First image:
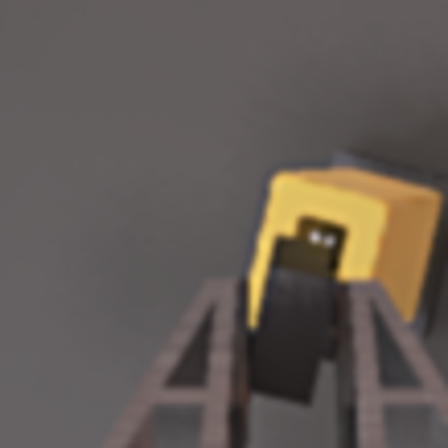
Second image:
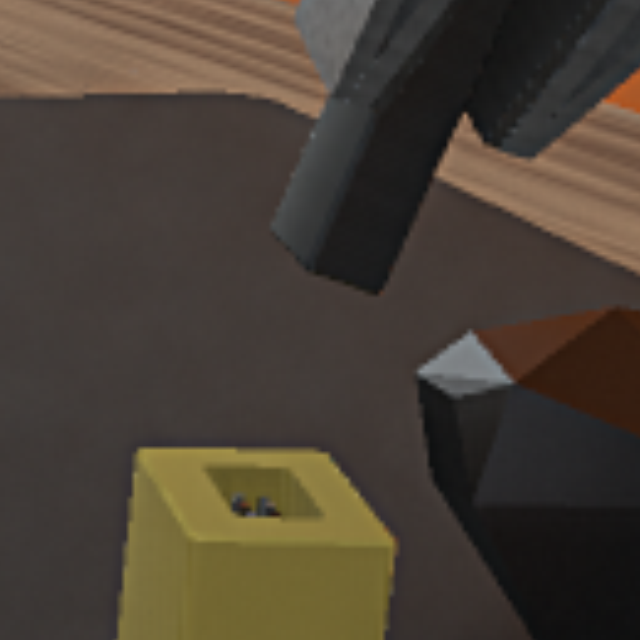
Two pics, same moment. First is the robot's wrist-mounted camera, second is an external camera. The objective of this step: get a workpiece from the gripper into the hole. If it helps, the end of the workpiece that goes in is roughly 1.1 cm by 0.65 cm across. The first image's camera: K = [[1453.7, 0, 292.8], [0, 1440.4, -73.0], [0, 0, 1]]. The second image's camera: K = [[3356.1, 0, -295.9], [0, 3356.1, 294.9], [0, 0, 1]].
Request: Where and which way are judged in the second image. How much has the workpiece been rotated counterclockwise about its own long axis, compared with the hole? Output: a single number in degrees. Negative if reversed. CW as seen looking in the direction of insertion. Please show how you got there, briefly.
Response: Across its tip, its midline runs from x=285, y=250 to x=362, y=276
Matched to the hole, that would run from x=285, y=249 to x=362, y=276
So it's rolled about 1° counterclockwise
Final answer: 1
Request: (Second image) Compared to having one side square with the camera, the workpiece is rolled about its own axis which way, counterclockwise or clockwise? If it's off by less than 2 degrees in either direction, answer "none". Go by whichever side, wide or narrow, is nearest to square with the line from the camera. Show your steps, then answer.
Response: Across its tip, its midline runs from x=285, y=250 to x=362, y=276
Square to the camera, that would run from x=284, y=246 to x=363, y=280
So it's rolled about 21° counterclockwise
Final answer: Counterclockwise
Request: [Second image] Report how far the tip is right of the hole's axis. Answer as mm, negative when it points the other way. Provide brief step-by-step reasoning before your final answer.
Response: Tip at x=323, y=263, hole at x=262, y=491
Gap along the axis ≈ 18.7 mm
Pushed straight in, it lands at x=296, y=494
Its miss has a component of 33.8 px right
Scale that way ≈ 13.08 px/mm
Offset = 33.8 / 13.08 = 2.6 mm
Final answer: 2.6
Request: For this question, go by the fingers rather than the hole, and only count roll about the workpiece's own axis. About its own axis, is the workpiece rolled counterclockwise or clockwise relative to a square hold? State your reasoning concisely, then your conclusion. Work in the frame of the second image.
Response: Across its tip, its midline runs from x=285, y=250 to x=362, y=276
Square in the fingers, that would run from x=288, y=253 to x=358, y=273
So it's rolled about 13° clockwise
Final answer: Clockwise
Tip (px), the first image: x=291, y=283
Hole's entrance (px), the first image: x=314, y=262
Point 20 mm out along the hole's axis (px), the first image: x=268, y=275
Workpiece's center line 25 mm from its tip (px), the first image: x=290, y=327
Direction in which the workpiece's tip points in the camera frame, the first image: [0.00, 0.07, 1.00]
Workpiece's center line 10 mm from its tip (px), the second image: x=376, y=143
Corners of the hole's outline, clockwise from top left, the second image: x=200, y=464, x=288, y=467, x=327, y=519, x=235, y=517
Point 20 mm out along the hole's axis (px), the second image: x=291, y=244
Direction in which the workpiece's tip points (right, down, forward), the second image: [-0.35, 0.90, 0.25]
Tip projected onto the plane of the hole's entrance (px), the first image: x=331, y=270
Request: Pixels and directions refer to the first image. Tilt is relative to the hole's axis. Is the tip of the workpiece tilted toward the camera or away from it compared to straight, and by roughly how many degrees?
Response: Away from the camera, 14°
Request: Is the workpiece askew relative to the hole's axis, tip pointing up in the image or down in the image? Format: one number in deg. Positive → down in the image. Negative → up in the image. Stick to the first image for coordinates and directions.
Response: -9
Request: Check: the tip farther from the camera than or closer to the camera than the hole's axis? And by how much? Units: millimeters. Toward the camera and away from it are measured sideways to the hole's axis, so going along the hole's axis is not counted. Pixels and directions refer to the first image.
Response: Closer, 2.0 mm
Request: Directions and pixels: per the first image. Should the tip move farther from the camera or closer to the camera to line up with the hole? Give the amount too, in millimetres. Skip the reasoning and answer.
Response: Farther, 2.0 mm
